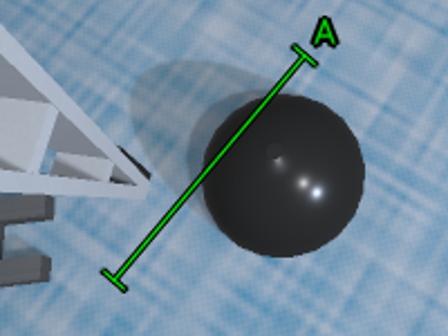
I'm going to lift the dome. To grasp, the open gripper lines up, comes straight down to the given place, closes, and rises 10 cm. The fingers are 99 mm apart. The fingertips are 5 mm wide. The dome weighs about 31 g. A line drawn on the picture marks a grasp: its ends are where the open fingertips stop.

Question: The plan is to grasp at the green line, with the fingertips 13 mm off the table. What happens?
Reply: A finger catches its edge, and pushes it aside.
